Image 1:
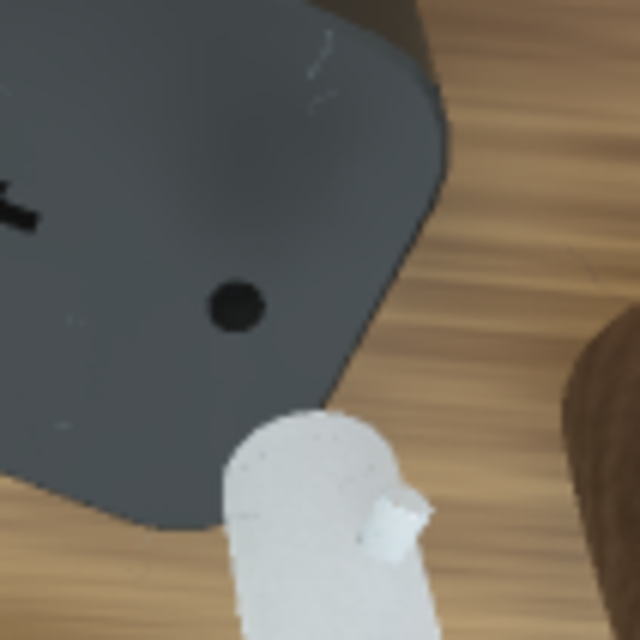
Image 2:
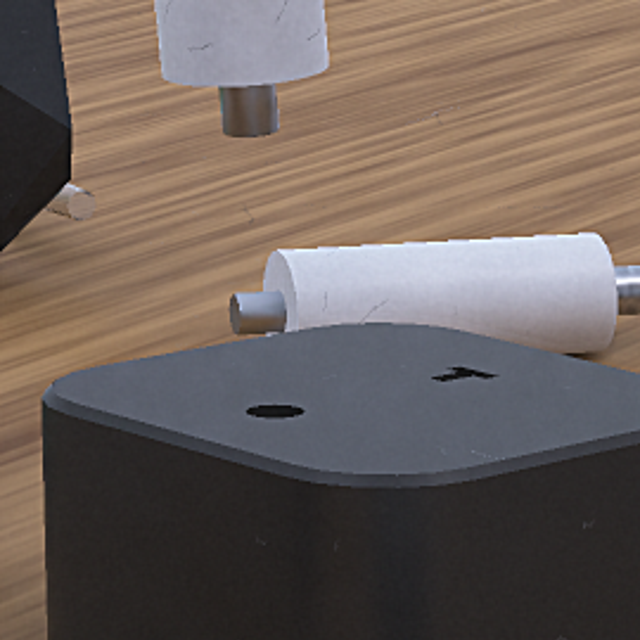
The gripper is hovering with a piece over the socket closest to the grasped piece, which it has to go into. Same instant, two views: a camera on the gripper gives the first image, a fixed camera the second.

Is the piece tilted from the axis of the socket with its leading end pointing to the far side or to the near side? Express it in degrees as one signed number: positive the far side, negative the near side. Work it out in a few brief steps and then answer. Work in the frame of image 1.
If it were straight, the piece would be seen about 30° from end-on
It's seen about 34° from end-on
Its back end leans 34 - 30 = 4° to the far side, so its leading end points to the near side
Final answer: -4
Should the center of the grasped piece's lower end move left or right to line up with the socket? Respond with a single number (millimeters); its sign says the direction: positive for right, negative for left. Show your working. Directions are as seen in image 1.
Leading end at (303, 450), socket at (236, 307)
Gap along the axis ≈ 24.4 mm
Pushed straight in, it lands at (287, 304)
Its miss has a component of 51.6 px right
Scale that way ≈ 11.84 px/mm
Offset = 51.6 / 11.84 = 4.4 mm
Final answer: -4.4
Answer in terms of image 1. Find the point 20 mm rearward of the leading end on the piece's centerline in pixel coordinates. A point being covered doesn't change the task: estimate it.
(335, 608)
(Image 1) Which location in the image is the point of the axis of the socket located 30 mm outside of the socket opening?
(248, 492)
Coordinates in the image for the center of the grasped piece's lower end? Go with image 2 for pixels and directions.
(251, 131)
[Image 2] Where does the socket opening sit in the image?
(275, 411)
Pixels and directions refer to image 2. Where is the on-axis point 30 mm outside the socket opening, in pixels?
(270, 55)
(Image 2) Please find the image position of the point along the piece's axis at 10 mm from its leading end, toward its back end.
(240, 10)
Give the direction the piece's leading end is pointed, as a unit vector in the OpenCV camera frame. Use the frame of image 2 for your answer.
[0.03, 0.95, 0.32]
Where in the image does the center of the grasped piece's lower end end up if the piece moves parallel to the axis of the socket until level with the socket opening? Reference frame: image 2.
(255, 422)
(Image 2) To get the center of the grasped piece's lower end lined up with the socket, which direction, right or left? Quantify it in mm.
right, 1.7 mm
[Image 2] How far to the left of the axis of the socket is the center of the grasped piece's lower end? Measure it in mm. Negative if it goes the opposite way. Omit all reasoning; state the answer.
1.7
